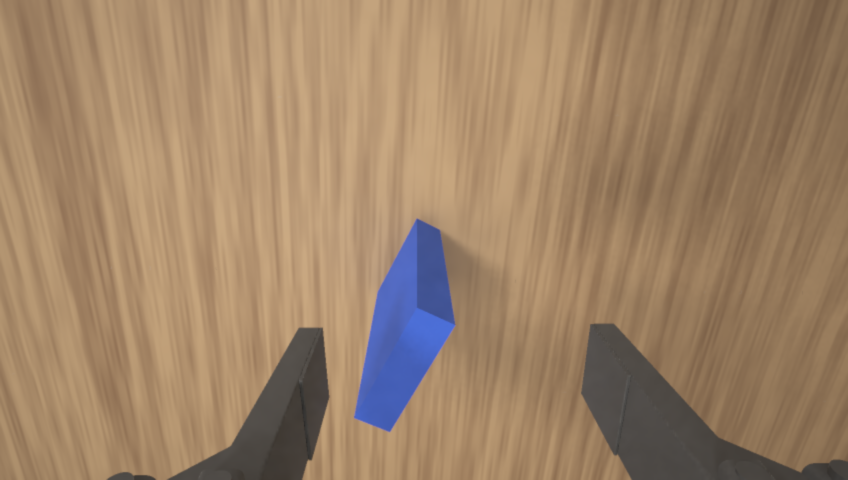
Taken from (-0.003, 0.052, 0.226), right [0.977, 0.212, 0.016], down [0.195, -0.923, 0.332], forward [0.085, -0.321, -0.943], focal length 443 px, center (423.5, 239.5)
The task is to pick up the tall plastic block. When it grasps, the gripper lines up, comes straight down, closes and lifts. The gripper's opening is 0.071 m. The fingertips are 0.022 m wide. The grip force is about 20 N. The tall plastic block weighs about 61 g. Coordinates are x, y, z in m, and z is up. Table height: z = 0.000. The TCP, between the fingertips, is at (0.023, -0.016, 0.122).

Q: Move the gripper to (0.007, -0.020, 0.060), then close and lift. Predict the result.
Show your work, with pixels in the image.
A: Open fingertips: (316, 272) and (491, 270)
Their height above the table: 0.060 m
Way in: clear.
The fingers overlap it by 0.040 m from their tips.
Width at the pads: 0.021 m
Once gripped, the pads press on it head-on.
Weight: about 61 g
Center of mass: (406, 304), 0.019 m horizontally from the middle of where it's gripped
The pads can hold that.
Answer: It's held firmly, and lifts cleanly.
